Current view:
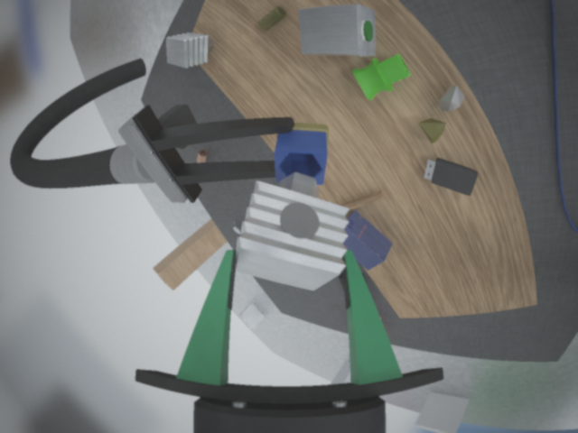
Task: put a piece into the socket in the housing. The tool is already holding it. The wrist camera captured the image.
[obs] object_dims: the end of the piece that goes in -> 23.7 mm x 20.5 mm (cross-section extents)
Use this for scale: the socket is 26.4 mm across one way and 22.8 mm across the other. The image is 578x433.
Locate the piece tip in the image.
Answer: (300, 185)
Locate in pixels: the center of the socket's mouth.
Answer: (300, 168)
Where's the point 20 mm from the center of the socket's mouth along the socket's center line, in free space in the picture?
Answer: (298, 193)
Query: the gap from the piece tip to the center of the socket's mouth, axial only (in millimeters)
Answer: 11.9
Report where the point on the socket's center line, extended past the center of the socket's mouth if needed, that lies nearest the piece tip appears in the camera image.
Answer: (299, 182)
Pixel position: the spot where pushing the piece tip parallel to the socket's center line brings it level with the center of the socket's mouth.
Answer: (301, 171)
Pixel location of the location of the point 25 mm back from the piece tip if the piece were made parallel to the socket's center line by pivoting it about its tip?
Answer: (297, 220)
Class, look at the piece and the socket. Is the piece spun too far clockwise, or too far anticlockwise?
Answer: clockwise
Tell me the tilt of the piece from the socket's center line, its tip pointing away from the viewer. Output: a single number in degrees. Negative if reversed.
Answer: -3
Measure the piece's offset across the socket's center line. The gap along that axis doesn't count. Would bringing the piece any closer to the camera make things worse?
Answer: No
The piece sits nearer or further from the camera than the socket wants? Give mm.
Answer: Further, 2.3 mm.
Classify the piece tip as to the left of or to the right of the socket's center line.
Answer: Right
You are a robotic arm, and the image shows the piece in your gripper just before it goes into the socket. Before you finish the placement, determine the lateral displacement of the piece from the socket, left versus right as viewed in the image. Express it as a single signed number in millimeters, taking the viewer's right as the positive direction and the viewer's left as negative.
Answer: +0.9 mm
